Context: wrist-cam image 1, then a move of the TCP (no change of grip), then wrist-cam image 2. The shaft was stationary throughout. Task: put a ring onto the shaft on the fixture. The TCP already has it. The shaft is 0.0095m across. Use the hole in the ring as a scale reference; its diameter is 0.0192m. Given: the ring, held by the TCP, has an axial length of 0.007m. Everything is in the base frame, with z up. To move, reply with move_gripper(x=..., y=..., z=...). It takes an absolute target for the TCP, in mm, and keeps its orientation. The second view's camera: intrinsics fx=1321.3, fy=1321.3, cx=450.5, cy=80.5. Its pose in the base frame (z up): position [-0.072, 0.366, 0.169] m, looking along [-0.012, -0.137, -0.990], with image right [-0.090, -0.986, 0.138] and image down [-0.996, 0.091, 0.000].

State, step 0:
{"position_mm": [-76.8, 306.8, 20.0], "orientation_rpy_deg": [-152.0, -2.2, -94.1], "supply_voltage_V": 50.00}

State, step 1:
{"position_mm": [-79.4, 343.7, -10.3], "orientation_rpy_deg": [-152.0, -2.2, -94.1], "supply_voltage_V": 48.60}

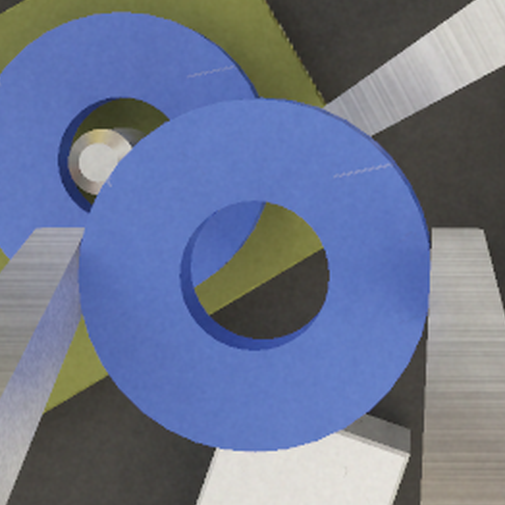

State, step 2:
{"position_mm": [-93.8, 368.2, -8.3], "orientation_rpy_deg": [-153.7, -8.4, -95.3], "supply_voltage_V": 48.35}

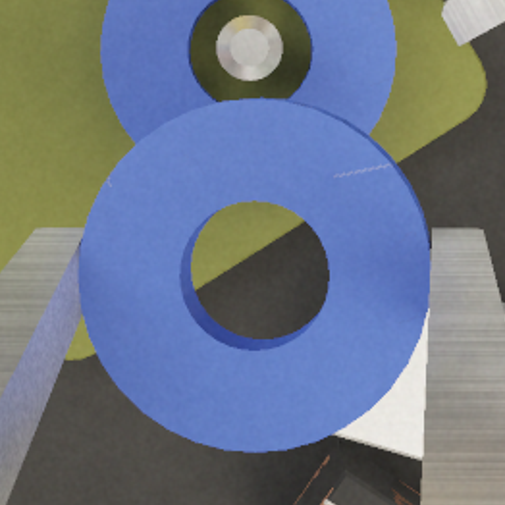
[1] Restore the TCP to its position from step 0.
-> move_gripper(x=-76.8, y=306.8, z=20.0)
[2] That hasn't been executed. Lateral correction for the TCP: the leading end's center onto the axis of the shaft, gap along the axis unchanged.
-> move_gripper(x=-64.1, y=367.4, z=-8.3)
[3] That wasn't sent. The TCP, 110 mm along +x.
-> move_gripper(x=16.2, y=368.2, z=-8.3)
